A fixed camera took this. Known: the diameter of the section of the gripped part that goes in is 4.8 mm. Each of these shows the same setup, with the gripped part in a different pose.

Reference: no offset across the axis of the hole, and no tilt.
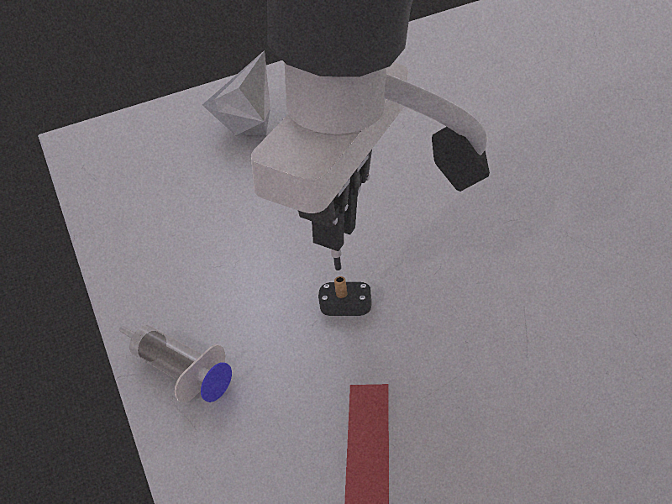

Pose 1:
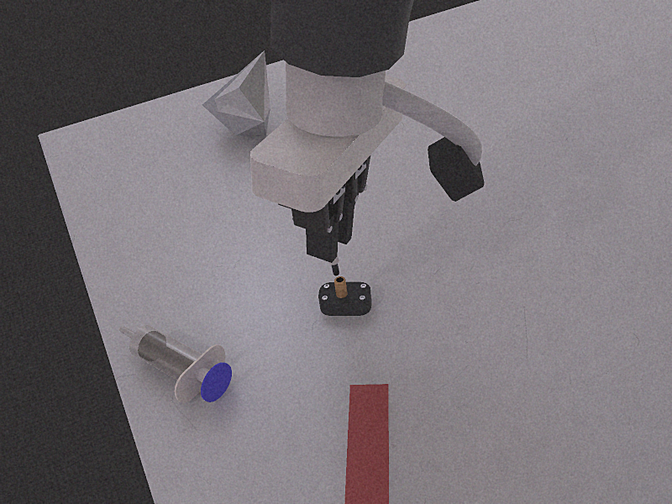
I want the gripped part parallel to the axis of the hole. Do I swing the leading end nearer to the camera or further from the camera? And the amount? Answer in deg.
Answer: 6° nearer
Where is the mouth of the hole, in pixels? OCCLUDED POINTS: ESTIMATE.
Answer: [339, 279]
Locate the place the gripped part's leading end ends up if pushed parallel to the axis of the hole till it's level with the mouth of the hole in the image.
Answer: [336, 277]
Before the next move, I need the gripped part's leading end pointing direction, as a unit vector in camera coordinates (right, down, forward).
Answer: [0.13, 0.67, 0.73]
